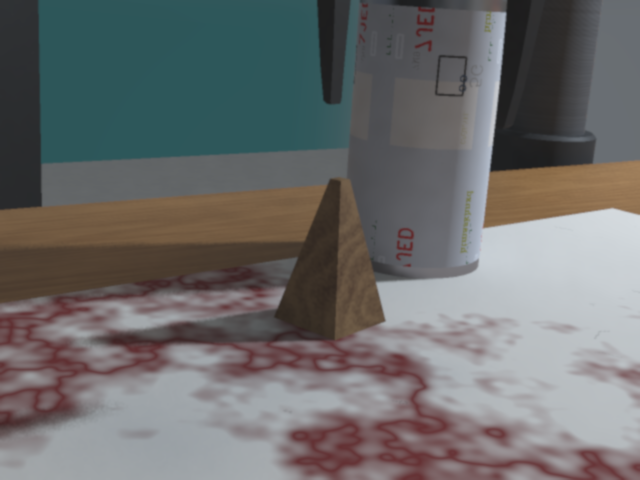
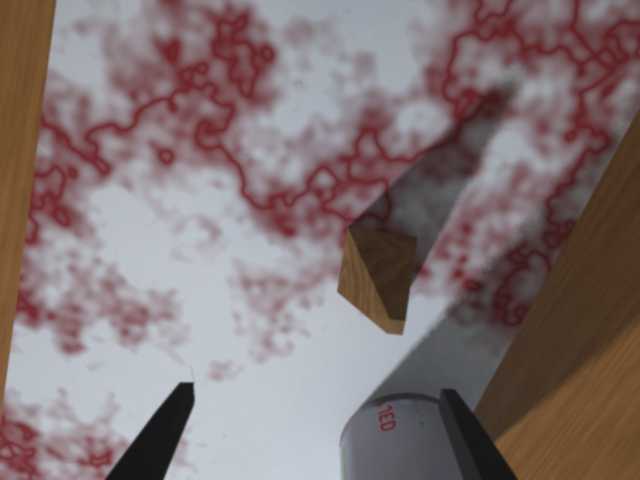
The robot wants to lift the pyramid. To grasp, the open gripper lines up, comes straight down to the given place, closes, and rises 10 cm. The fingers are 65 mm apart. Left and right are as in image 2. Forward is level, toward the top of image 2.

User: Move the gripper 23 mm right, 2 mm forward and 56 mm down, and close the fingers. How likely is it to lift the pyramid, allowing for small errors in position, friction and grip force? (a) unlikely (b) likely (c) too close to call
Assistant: b

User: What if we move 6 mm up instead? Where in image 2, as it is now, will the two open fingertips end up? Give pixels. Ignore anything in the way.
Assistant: [188, 405] and [445, 411]

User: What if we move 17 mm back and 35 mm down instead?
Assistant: [227, 369] and [410, 373]
